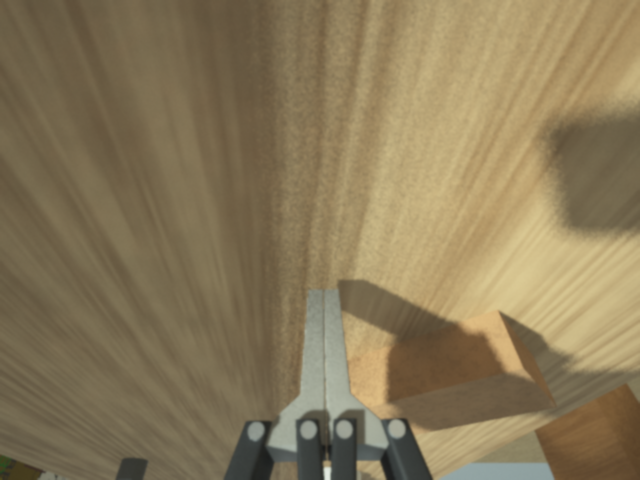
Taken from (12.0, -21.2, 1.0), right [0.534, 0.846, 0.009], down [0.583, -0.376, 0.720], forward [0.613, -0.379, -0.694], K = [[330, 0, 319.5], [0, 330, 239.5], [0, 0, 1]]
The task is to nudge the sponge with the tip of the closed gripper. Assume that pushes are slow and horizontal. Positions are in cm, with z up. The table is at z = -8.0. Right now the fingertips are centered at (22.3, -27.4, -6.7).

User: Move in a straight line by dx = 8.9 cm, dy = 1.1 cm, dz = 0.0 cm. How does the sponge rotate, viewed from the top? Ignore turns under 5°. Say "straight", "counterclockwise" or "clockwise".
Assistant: straight
